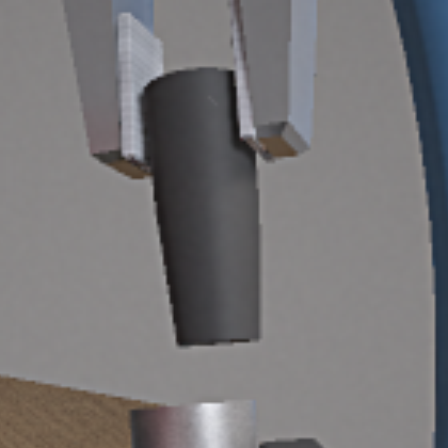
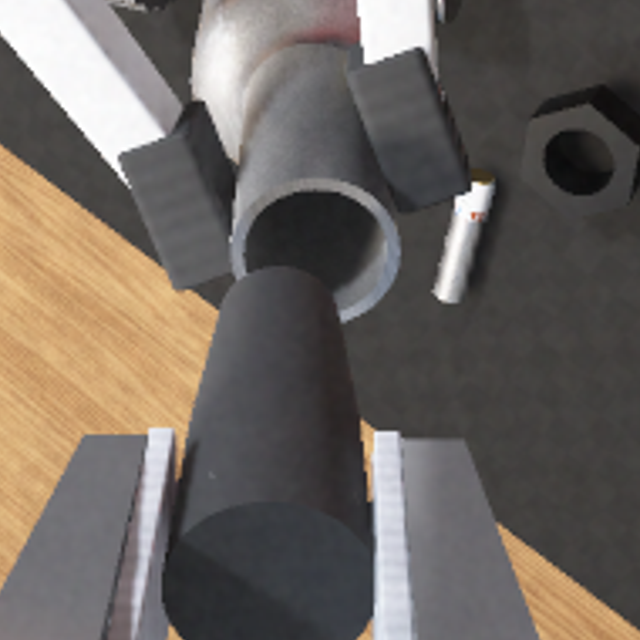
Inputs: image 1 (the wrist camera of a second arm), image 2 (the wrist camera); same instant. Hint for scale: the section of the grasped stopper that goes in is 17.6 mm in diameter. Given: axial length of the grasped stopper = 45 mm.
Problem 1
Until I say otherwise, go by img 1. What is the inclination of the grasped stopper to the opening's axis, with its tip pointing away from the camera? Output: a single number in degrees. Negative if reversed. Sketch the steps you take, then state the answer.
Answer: Tip at (219, 342)
30 mm back along its center line: (203, 168)
If it were straight, that would be at (204, 169)
The difference has a component of 1.6 px closer to the camera
At about 1.66 px/mm, that's 1.6 / 1.66 = 1.0 mm
Its rear end leans asin(1.0 / 30) = 2° that way, so its tip points farther from the camera
=> +2
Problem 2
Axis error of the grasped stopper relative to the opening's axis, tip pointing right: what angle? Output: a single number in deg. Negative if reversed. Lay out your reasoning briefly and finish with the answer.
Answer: Tip at (219, 342)
30 mm back along its center line: (203, 168)
If it were straight, that would be at (204, 169)
The difference has a component of 1.0 px left
At about 5.84 px/mm, that's 1.0 / 5.84 = 0.2 mm
Its rear end leans asin(0.2 / 30) = 0° that way
=> 0
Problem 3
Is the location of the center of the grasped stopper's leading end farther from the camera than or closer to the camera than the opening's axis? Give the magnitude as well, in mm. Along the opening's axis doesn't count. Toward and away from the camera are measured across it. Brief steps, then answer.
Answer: Img 1: tip at (219, 342), opening at (192, 404)
Img 2: tip at (279, 319), opening at (315, 253)
Let g be the gap along the axis, d the offset away from img 1's camera, and s the offset to the right in img 1
s ≈ 5.2 mm
In img 1 it looks 10.0 mm out along the axis: 1.0 g = 10.0
In img 2 it looks 7.5 mm out along the axis: 0.5 g + 0.83 d + 0.27 s = 7.5
Solving: g = 10.0 mm, d = 1.3 mm
=> Farther, 1.3 mm
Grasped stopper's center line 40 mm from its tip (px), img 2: (271, 551)
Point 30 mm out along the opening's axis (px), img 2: (319, 400)
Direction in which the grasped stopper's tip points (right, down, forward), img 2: [-0.02, -0.36, 0.93]
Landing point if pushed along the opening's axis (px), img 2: (279, 275)
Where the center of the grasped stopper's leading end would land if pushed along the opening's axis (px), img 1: (223, 402)
